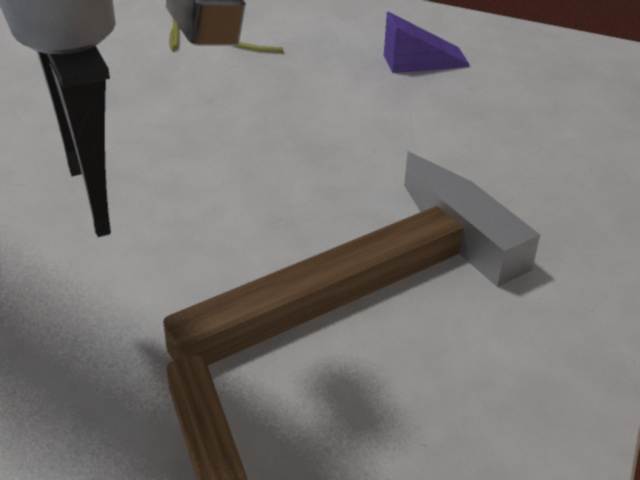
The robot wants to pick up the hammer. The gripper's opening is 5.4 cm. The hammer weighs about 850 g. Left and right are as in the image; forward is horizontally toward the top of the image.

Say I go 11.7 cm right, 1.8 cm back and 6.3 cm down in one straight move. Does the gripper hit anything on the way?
No
